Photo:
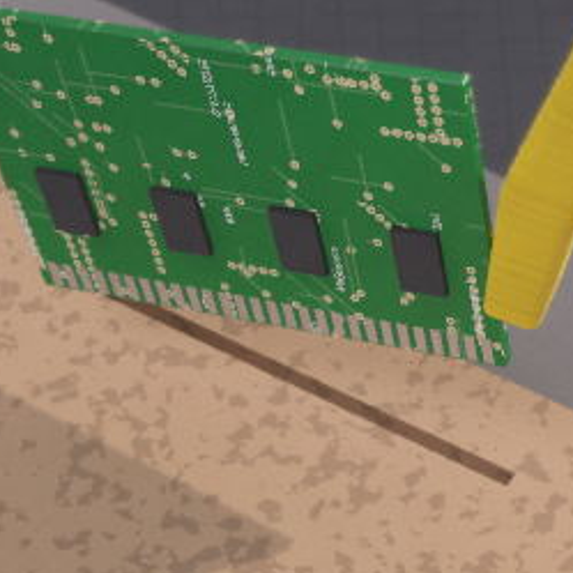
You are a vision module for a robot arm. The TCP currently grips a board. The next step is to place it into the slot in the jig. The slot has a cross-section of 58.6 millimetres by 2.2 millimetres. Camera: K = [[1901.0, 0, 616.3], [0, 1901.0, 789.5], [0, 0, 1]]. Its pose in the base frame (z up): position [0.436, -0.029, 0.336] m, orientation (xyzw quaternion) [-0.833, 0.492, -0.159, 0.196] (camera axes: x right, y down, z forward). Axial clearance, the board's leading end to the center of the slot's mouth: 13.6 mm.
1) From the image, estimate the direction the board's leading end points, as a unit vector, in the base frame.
[-0.01, -0.16, -0.99]
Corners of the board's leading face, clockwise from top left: [58, 278], [504, 357], [499, 367], [52, 287]
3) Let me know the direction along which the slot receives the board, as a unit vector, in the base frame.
[0.00, 0.00, -1.00]
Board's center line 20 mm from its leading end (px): [232, 178]
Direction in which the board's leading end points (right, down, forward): [0.06, 0.55, 0.83]
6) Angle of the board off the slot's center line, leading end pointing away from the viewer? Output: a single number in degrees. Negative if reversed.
-6.1
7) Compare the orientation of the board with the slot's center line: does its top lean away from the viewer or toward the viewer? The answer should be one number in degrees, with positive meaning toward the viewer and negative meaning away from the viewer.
-6.1
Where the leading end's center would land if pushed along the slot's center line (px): [282, 399]
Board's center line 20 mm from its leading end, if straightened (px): [256, 189]
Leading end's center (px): [272, 321]
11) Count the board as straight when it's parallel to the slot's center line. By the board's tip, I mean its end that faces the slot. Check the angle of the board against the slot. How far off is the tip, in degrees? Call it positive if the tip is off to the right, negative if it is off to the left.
+6.9°
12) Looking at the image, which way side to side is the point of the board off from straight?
Right
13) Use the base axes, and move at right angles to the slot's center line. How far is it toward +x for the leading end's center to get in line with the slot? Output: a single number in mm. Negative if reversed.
3.7
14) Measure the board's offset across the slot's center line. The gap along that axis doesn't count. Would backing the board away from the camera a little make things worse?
No
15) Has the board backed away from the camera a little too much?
No
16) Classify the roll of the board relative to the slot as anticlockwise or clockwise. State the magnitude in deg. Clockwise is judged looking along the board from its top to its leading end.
Anticlockwise, 10.2°
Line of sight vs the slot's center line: 41.1°
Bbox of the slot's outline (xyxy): [97, 281, 513, 485]
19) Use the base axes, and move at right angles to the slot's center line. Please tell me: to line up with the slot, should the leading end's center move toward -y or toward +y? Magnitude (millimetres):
-y, 0.5 mm
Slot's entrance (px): [301, 381]
